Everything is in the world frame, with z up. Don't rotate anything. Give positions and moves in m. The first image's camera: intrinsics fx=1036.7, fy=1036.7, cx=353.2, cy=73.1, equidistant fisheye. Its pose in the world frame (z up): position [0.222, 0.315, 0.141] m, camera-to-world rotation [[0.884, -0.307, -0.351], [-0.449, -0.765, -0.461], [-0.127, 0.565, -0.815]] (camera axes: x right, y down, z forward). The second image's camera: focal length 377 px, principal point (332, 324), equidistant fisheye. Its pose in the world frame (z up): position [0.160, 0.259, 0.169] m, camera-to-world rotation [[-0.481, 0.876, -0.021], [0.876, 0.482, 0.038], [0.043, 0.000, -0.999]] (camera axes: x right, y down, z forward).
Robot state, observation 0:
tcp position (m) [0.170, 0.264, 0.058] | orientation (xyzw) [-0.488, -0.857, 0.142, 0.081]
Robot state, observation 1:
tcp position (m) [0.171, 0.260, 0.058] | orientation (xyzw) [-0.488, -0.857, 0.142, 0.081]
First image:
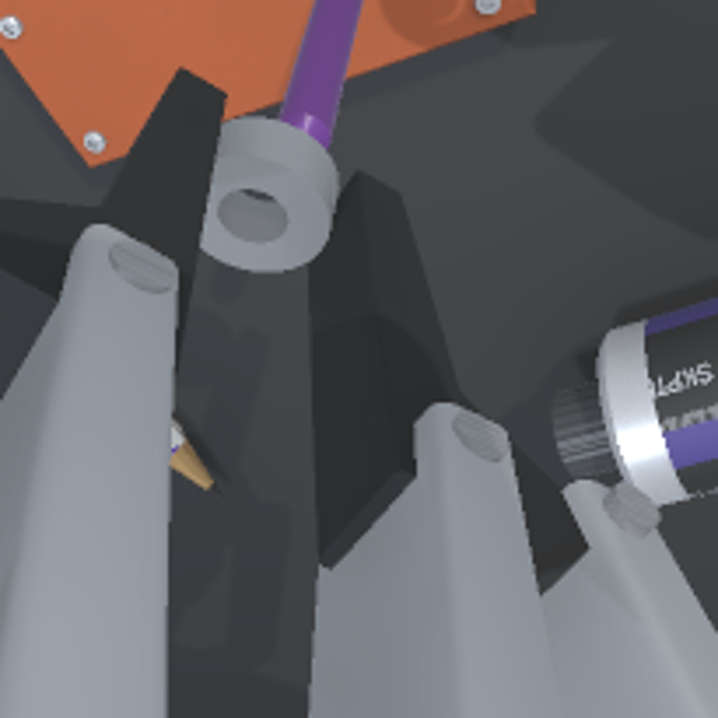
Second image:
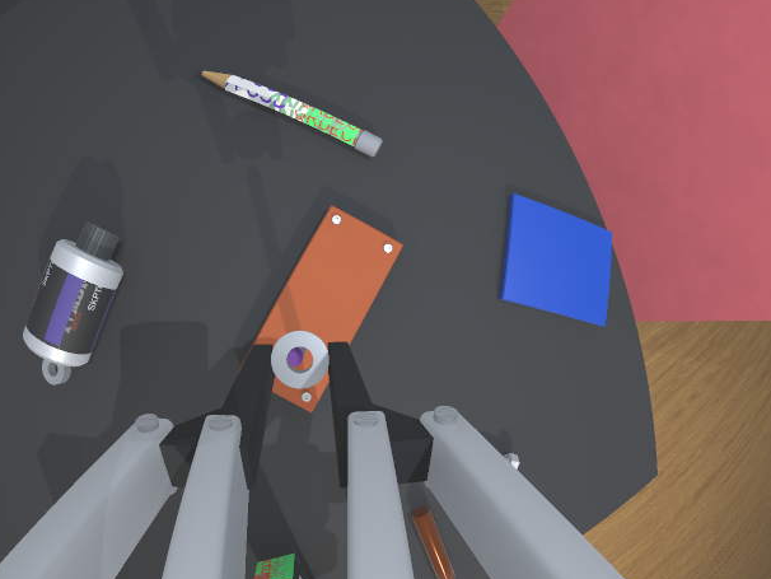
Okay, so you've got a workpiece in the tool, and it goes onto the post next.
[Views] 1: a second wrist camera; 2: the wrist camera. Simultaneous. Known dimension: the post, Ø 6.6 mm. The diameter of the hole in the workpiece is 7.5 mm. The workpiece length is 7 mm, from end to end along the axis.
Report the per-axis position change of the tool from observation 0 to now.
[0.001, -0.004, 0.000]

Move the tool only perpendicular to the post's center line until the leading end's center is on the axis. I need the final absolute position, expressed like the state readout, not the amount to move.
[0.173, 0.258, 0.058]

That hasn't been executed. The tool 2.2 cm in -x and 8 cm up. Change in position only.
[-0.022, 0.000, 0.080]
